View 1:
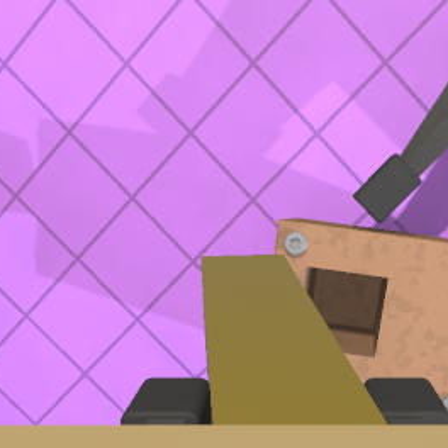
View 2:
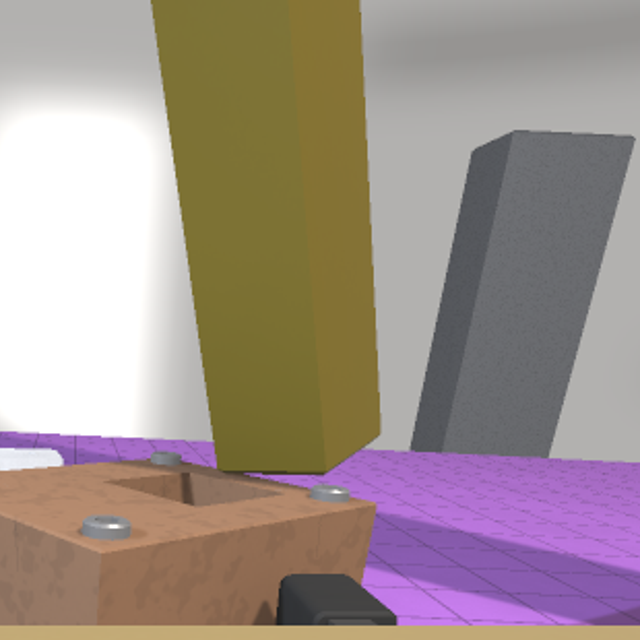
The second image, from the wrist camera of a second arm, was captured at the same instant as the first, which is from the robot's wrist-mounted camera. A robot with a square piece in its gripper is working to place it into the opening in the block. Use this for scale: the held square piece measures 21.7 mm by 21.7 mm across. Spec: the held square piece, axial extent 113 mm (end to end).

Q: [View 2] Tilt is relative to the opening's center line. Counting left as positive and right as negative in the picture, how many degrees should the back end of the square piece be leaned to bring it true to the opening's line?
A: -14°
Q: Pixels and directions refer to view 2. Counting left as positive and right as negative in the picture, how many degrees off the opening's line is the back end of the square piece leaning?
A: 14°
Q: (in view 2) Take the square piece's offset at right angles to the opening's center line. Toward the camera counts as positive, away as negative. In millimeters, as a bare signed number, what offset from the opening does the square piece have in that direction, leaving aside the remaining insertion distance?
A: -20.4
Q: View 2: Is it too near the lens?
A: No
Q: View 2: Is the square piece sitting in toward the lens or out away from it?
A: out
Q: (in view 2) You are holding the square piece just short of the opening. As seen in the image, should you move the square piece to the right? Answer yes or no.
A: No
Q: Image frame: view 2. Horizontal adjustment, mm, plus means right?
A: -17.6 mm
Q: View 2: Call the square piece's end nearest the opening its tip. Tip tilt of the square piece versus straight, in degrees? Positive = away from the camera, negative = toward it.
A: +8°
